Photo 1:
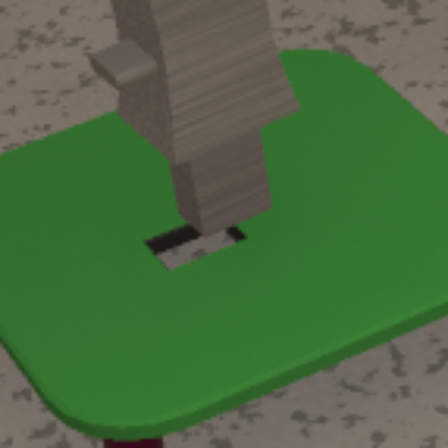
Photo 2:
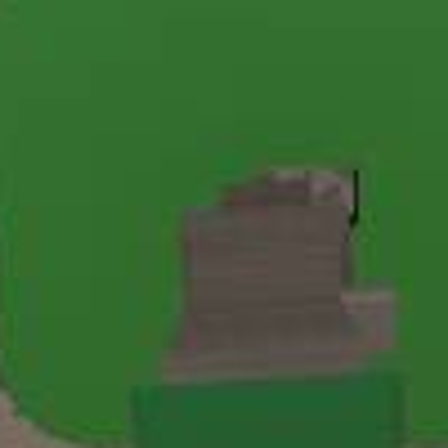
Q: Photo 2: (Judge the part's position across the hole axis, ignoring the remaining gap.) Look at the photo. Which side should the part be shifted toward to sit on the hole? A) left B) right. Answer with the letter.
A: B
